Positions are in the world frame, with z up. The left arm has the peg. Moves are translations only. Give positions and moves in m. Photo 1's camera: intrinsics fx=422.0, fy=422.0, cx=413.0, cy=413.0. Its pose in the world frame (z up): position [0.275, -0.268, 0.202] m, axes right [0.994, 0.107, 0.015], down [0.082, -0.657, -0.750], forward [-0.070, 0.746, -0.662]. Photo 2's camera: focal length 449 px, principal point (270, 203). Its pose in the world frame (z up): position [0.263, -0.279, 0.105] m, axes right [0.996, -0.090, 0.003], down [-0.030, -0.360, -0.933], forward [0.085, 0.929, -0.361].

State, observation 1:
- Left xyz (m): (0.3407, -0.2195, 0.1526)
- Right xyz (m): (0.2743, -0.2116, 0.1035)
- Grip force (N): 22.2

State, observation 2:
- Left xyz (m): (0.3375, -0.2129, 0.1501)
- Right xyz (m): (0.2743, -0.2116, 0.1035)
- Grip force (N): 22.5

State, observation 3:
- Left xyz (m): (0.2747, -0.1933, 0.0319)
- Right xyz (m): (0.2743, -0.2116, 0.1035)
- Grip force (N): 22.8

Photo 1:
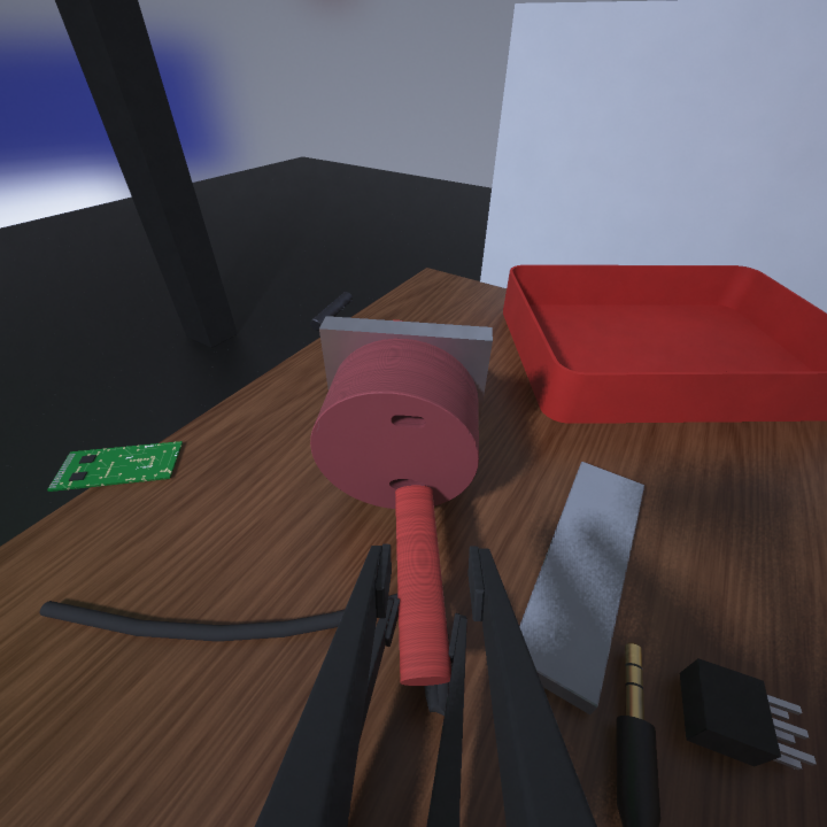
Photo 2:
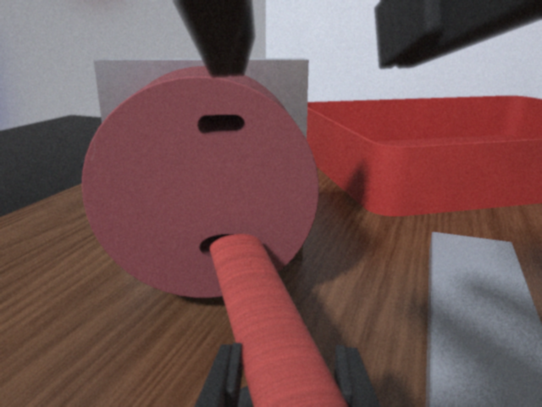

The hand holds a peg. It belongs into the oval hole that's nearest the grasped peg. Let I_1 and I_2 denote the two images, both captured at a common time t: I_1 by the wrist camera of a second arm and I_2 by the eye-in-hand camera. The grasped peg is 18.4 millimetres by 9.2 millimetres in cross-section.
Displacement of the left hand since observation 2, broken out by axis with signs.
(-0.0628, 0.0196, -0.1182)
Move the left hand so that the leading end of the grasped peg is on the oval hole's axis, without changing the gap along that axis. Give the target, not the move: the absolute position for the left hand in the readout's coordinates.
(0.2711, -0.1933, 0.0293)
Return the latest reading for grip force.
22.8 N
